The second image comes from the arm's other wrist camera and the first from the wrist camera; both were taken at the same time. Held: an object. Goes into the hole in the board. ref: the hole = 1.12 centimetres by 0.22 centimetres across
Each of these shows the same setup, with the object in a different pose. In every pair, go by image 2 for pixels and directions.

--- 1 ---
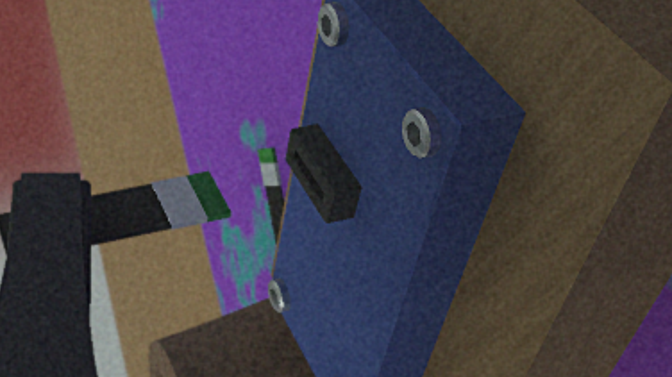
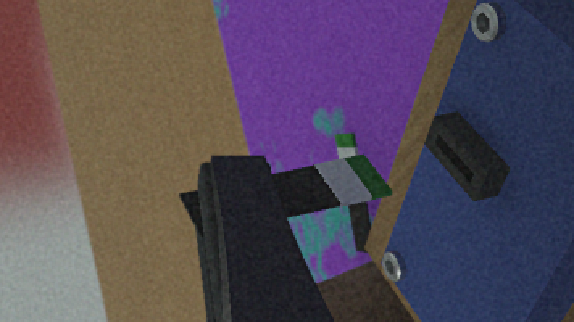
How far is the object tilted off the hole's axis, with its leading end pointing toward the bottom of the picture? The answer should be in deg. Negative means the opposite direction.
0
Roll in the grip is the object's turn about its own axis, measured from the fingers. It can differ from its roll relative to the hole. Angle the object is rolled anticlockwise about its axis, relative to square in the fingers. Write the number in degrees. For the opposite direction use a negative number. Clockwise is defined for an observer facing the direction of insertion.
0
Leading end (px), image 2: [377, 174]
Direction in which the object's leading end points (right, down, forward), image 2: [0.96, -0.19, 0.20]

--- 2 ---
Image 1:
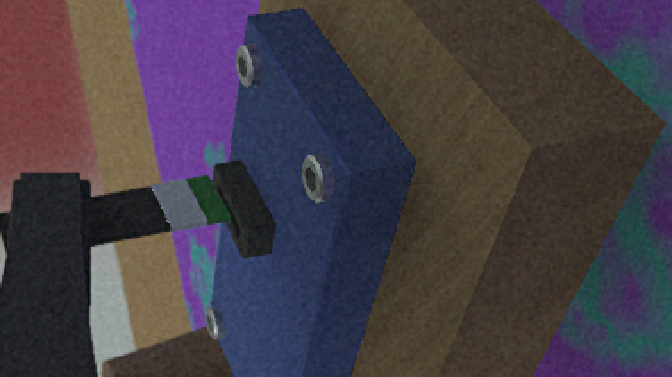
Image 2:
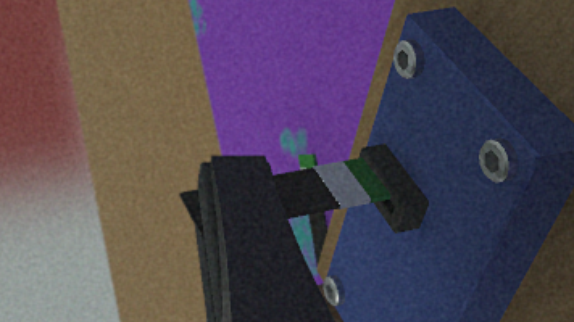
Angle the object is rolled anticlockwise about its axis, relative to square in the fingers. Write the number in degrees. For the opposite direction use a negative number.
0
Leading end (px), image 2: [375, 177]
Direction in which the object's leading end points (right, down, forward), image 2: [0.96, -0.17, 0.23]
